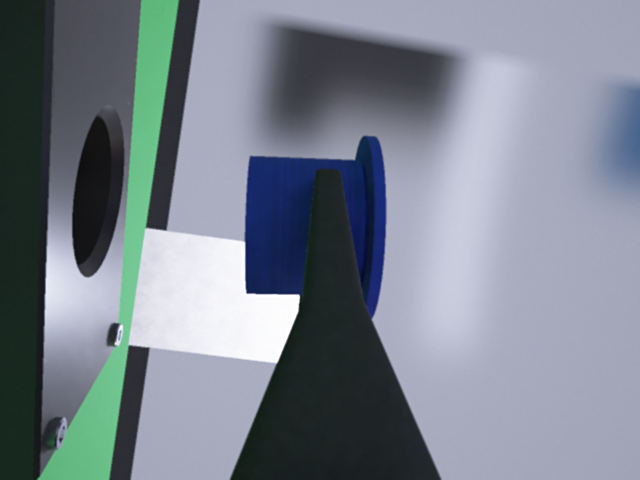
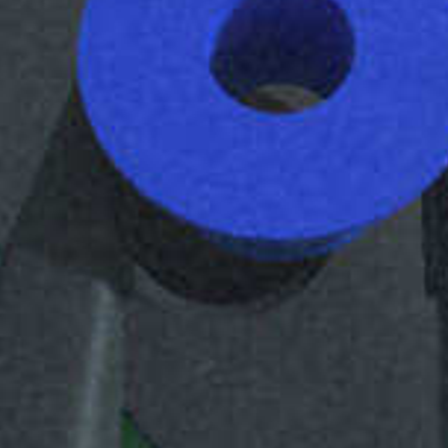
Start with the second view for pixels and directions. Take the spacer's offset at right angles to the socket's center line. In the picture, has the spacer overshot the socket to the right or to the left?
It has overshot to the right.
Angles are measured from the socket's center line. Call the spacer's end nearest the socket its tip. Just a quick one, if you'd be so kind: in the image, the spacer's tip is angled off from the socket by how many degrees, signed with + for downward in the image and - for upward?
+5°
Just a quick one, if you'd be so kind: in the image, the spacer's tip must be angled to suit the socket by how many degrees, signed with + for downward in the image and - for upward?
-5°
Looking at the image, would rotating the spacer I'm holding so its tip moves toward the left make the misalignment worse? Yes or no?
No
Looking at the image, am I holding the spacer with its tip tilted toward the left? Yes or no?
No
